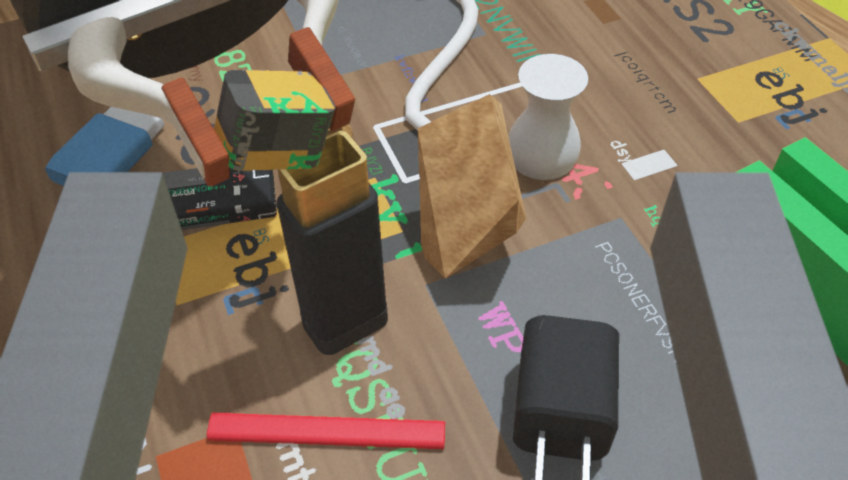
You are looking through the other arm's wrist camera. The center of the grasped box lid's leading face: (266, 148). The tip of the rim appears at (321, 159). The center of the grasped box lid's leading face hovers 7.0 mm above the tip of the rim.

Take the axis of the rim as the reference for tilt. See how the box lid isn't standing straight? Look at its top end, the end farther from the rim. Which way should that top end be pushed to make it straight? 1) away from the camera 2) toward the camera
2
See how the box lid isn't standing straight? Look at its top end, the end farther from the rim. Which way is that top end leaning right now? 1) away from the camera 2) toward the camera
1
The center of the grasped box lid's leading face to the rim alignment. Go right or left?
right
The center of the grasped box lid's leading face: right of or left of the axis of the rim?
left
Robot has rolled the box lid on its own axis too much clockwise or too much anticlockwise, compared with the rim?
clockwise
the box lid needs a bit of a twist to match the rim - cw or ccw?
ccw
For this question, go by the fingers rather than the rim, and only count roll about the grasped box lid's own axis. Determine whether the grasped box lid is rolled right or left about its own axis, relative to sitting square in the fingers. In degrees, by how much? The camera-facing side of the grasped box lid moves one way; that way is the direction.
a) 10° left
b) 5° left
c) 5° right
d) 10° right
a
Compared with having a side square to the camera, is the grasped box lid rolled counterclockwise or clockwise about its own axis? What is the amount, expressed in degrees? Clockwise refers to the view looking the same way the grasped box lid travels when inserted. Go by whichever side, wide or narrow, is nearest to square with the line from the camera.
counterclockwise, 26°
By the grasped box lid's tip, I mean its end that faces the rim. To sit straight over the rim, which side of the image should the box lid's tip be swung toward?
Right
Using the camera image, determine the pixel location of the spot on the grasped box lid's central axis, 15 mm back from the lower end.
(278, 100)
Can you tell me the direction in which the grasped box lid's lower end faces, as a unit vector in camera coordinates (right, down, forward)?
[-0.31, 0.73, 0.62]
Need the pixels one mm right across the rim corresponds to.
3.8
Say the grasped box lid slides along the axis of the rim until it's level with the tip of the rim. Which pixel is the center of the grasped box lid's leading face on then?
(270, 167)
